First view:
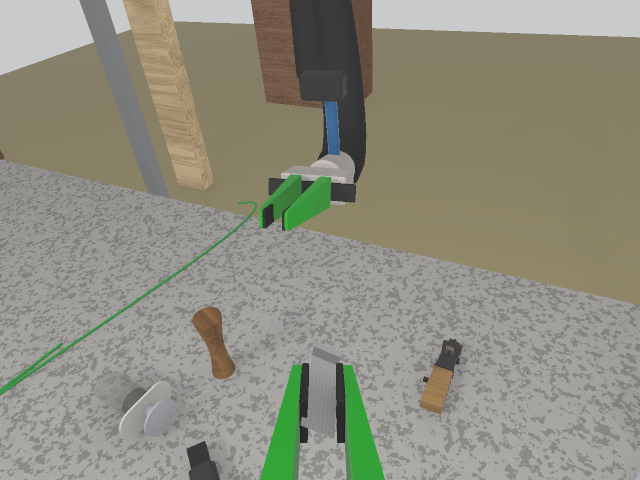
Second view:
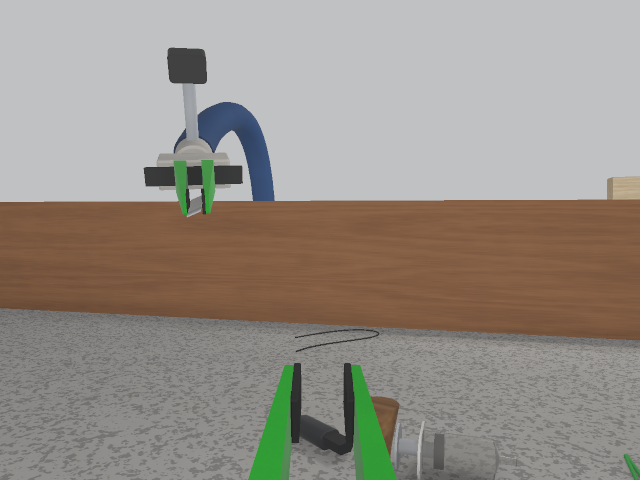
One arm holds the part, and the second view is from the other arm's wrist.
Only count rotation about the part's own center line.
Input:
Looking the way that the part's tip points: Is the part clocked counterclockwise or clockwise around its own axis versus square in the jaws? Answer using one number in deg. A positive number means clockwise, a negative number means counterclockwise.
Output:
23

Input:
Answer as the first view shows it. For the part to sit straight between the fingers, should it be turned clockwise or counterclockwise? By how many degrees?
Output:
23° counterclockwise

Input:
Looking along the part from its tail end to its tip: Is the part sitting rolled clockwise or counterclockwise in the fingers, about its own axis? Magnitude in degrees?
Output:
23° clockwise
